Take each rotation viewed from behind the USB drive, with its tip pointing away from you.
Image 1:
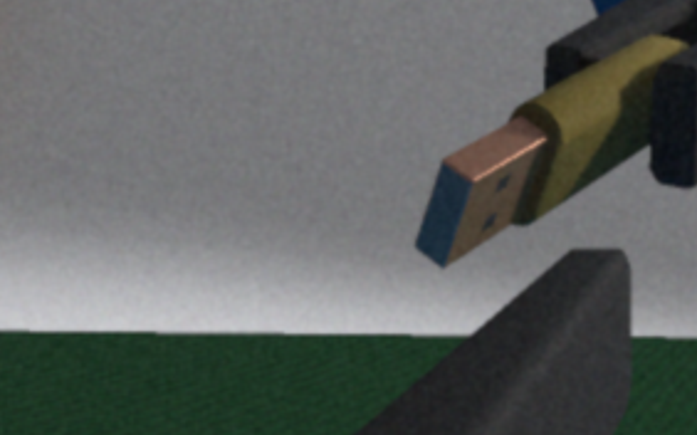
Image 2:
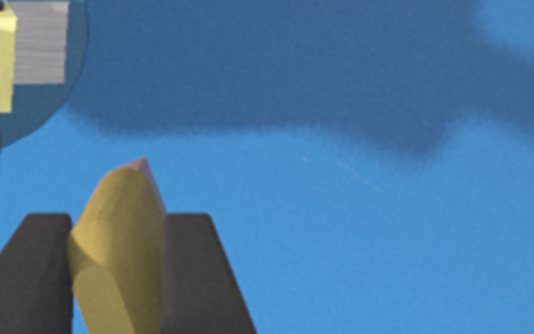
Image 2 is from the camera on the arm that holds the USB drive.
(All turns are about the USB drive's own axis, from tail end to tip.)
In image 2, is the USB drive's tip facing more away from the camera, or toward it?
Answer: away
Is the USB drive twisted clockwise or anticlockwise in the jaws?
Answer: anticlockwise
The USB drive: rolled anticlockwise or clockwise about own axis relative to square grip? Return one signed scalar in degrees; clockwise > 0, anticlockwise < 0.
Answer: -22
